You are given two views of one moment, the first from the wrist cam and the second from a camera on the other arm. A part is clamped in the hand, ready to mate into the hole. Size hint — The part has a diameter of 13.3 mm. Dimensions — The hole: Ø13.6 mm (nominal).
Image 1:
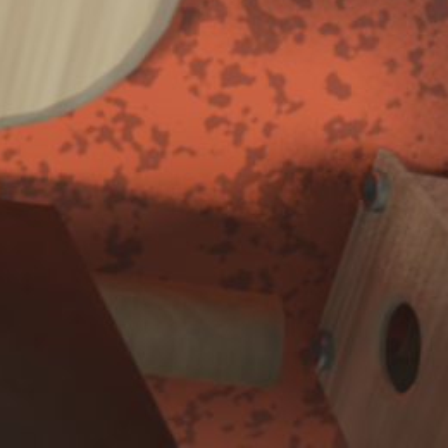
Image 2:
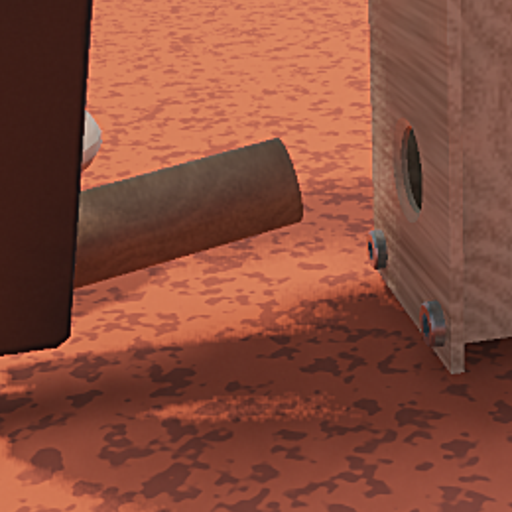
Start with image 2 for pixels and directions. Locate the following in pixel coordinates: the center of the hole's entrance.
[406, 169]
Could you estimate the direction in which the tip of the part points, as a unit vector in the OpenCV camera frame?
[0.92, -0.24, 0.30]
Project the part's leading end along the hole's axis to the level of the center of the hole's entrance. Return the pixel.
[409, 167]
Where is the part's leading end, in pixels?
[287, 179]
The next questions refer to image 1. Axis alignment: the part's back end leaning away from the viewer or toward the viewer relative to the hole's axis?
Away
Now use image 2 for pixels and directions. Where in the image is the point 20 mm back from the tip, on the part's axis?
[159, 216]
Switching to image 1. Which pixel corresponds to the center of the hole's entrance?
[393, 346]
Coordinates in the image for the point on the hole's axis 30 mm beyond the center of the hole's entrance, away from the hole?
[206, 322]
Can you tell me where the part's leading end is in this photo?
[274, 342]
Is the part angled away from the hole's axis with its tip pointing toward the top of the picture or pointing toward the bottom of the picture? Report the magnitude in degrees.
0°
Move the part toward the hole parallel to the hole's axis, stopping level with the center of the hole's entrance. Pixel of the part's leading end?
[392, 357]
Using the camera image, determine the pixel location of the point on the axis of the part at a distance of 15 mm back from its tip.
[174, 329]
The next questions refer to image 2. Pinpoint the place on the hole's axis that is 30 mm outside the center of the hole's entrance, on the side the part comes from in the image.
[215, 189]
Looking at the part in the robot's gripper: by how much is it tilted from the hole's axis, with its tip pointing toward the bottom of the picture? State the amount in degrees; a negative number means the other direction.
-10
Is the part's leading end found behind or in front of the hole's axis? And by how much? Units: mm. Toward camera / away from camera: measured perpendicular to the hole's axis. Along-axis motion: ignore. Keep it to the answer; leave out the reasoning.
1.6 mm in front
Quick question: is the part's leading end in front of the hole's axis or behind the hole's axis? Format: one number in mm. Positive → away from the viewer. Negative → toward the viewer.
-1.6
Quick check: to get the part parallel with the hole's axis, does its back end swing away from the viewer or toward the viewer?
Away
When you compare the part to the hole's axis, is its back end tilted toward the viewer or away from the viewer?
Toward
